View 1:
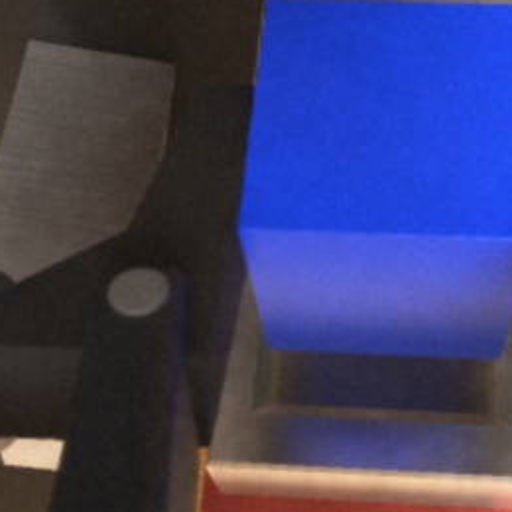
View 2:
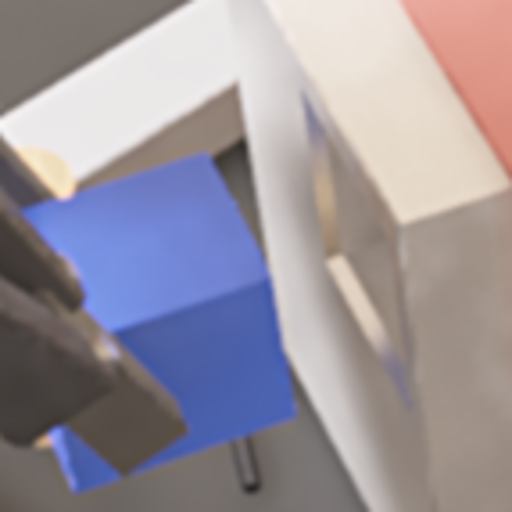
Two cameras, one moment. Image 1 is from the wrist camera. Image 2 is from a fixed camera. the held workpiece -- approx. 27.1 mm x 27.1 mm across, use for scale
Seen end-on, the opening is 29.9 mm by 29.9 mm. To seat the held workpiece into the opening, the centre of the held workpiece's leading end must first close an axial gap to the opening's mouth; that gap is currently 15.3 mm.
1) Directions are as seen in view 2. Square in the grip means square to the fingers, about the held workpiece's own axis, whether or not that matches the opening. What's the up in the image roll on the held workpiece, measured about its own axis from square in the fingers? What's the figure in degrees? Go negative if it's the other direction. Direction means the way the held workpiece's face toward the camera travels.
0

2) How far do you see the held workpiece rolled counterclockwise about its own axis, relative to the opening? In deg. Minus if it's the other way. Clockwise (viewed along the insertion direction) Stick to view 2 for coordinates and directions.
0

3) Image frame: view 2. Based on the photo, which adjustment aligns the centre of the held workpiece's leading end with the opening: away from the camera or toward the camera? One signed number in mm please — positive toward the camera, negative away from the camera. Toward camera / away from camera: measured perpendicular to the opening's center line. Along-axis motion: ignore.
0
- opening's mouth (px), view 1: (385, 297)
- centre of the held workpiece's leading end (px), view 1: (386, 249)
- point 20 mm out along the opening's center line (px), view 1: (387, 233)
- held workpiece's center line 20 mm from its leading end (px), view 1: (389, 169)
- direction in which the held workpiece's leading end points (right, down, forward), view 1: [0.03, 0.53, 0.85]
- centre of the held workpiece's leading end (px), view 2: (251, 284)
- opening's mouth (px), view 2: (355, 250)
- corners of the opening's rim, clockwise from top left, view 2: (306, 104), (384, 239), (404, 394), (329, 259)
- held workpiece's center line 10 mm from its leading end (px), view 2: (182, 307)
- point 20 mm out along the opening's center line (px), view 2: (219, 295)
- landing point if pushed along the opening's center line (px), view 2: (355, 250)
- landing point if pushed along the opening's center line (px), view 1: (385, 297)
